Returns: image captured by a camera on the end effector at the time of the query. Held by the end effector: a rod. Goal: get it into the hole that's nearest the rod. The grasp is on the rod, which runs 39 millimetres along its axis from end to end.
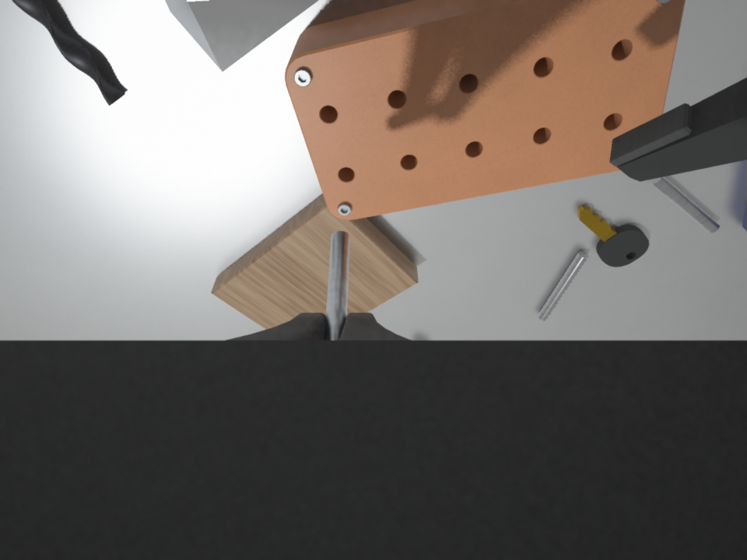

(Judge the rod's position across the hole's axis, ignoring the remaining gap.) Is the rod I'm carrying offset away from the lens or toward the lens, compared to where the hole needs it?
It's offset toward the lens.

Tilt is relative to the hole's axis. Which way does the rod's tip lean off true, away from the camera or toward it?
Toward

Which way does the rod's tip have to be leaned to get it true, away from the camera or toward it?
Away

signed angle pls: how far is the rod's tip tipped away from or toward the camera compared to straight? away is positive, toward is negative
-12°
